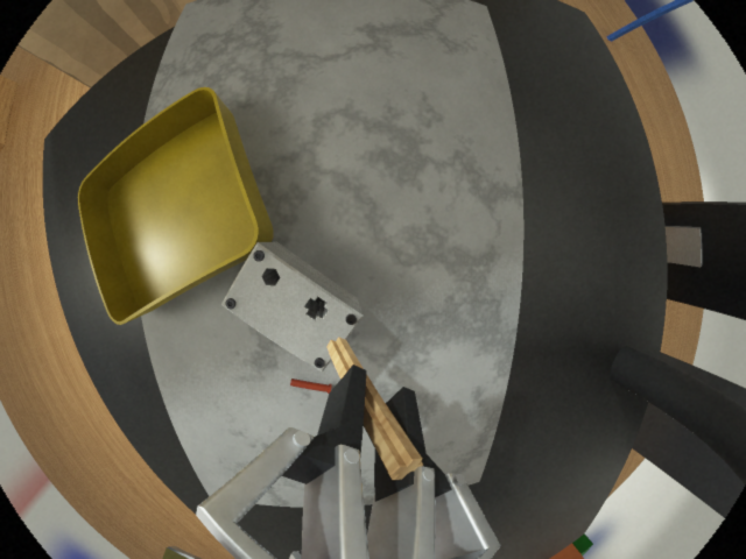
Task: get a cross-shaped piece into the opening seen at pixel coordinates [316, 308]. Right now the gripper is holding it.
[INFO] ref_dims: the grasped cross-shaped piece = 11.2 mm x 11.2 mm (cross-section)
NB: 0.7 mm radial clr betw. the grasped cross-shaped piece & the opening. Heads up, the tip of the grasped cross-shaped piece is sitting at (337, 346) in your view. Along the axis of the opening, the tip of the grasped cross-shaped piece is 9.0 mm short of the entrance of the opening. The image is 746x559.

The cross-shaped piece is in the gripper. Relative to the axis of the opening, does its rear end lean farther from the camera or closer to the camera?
farther
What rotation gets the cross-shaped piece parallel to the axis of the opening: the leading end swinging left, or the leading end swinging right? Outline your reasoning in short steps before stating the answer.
Leading end at (337, 346)
50 mm back along its center line: (369, 406)
If it were straight, that would be at (339, 394)
The difference has a component of 32.3 px right
At about 2.52 px/mm, that's 32.3 / 2.52 = 12.8 mm
Its rear end leans asin(12.8 / 50) = 15° that way, so its leading end points left
Answer: right
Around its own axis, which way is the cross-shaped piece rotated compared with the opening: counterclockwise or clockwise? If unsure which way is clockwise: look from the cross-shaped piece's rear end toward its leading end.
counterclockwise
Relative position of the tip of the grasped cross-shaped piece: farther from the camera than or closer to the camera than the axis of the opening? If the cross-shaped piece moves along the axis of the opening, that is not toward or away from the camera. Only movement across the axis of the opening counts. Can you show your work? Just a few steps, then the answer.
Leading end at (337, 346), opening at (316, 308)
Gap along the axis ≈ 9.0 mm
Pushed straight in, it lands at (337, 340)
Its miss has a component of 29.4 px farther from the camera
Scale that way ≈ 1.64 px/mm
Offset = 29.4 / 1.64 = 17.9 mm
Answer: farther
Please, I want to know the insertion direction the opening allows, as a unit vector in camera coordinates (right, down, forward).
[-0.14, -0.14, 0.98]
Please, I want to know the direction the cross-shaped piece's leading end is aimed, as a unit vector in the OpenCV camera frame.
[-0.37, -0.29, 0.88]
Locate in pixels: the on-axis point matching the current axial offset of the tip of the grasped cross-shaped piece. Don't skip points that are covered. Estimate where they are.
(315, 312)
